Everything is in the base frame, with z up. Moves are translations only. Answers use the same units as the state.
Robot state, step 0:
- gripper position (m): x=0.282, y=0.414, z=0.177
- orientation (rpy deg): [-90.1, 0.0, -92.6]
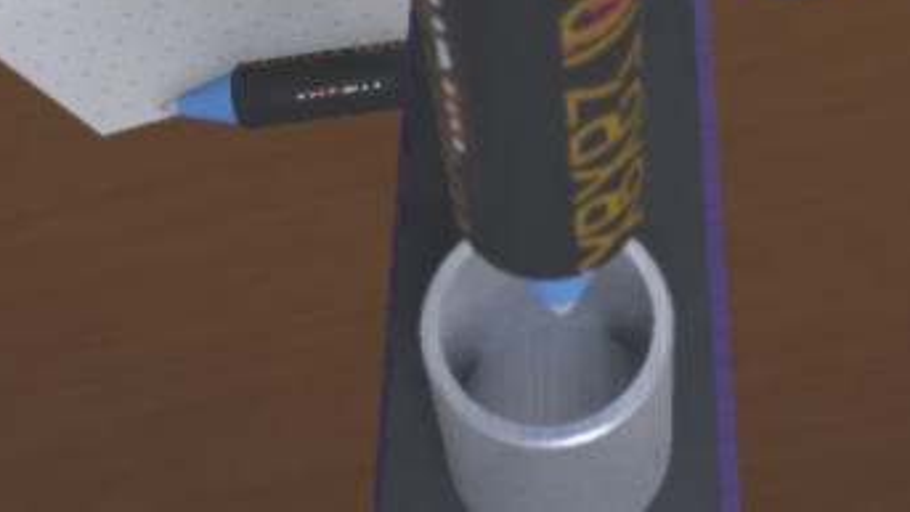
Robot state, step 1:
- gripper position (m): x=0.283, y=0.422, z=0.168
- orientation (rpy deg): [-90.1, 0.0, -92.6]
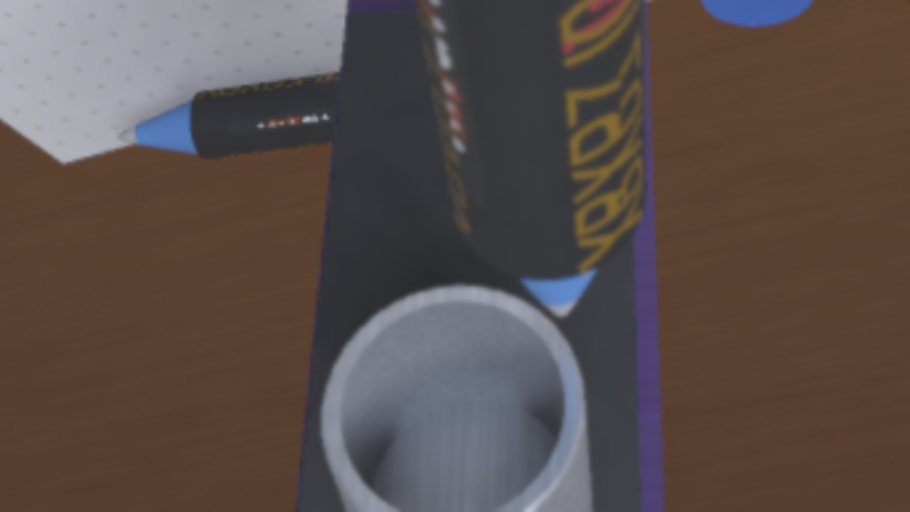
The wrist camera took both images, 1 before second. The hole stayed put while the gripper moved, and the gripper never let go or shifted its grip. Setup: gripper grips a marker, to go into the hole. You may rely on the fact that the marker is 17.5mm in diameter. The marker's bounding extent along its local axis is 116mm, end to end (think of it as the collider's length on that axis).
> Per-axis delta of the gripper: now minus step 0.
x=0.001, y=0.008, z=-0.009
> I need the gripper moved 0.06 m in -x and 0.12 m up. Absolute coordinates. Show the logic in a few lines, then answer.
Now at x=0.283, y=0.422, z=0.168
Move by x=-0.060, y=0.000, z=0.120
x: 0.283 - 0.060 = 0.223
y: 0.422 + 0.000 = 0.422
z: 0.168 + 0.120 = 0.288
Answer: x=0.223, y=0.422, z=0.288
